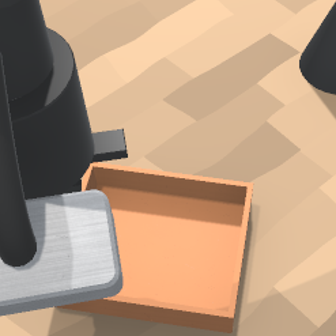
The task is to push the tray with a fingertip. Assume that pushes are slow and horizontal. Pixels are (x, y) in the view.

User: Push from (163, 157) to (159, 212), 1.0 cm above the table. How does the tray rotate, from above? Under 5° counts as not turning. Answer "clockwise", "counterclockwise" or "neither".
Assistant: neither
